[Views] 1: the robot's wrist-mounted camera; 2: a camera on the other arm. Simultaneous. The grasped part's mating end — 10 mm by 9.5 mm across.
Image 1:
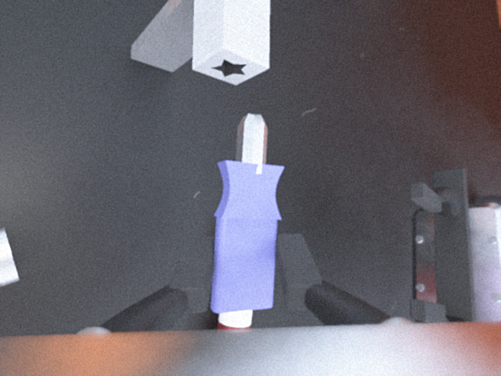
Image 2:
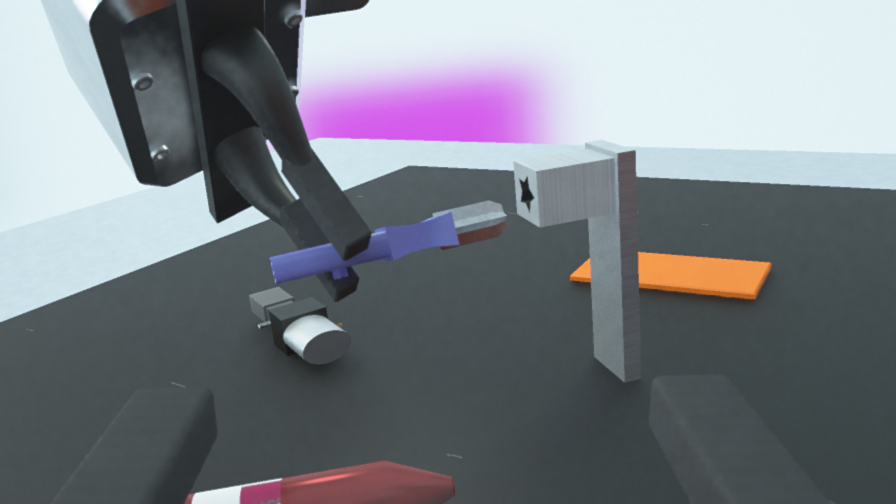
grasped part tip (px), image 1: (253, 116)
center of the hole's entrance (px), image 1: (230, 68)
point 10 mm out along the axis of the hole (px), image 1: (229, 101)
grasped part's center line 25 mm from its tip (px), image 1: (249, 192)
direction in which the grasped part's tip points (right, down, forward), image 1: [0.06, -1.00, 0.03]
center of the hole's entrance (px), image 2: (526, 193)
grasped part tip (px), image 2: (502, 216)
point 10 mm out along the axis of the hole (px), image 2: (493, 199)
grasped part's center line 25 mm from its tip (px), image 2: (413, 237)
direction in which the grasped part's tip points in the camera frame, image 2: [0.95, -0.23, 0.22]
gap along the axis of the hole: 12 mm
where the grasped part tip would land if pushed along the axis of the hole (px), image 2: (542, 209)
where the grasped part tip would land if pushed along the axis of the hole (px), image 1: (254, 81)
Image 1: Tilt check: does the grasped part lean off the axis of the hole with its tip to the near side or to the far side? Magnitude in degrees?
2° to the near side
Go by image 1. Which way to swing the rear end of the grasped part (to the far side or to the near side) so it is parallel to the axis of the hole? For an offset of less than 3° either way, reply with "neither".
neither
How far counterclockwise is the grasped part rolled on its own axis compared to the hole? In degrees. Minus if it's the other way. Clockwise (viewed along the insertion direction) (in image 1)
18
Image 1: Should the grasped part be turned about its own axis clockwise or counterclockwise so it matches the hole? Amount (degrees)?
18° clockwise
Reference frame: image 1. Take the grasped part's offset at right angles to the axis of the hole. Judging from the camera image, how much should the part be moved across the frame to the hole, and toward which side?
8 mm toward the left
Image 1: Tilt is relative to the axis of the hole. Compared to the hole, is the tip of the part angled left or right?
Right.
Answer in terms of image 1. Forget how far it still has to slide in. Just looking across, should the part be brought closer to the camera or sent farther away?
closer
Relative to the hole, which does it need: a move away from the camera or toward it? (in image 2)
away
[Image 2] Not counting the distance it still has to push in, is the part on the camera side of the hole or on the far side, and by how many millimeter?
On the camera side, 10 mm.
